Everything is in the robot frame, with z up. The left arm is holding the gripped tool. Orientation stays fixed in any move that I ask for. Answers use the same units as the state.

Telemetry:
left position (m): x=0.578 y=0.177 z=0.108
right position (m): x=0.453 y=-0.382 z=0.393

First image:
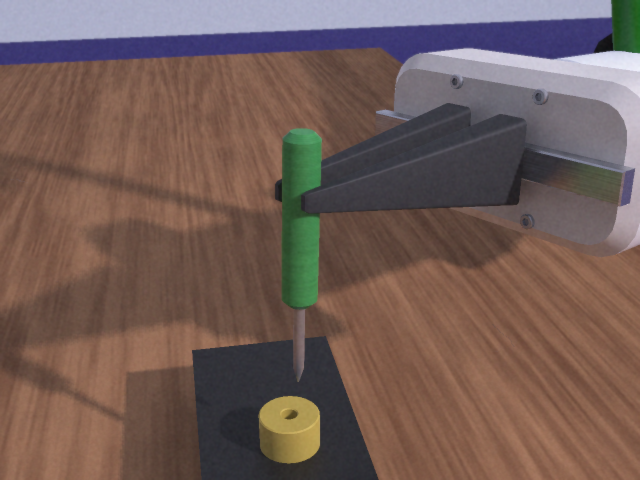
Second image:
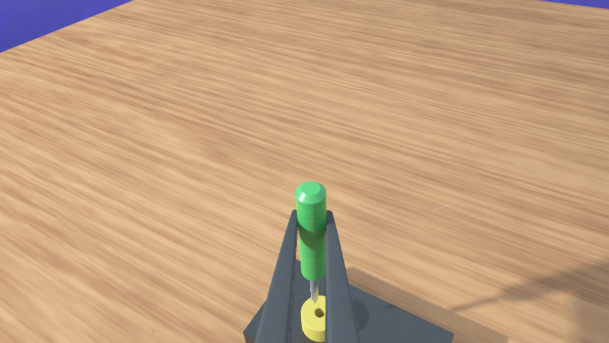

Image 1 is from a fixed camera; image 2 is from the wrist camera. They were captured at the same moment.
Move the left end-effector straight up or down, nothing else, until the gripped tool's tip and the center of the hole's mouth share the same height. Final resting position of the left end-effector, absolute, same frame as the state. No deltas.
x=0.578 y=0.177 z=0.096
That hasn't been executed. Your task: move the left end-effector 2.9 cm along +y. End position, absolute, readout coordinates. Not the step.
x=0.578 y=0.206 z=0.108
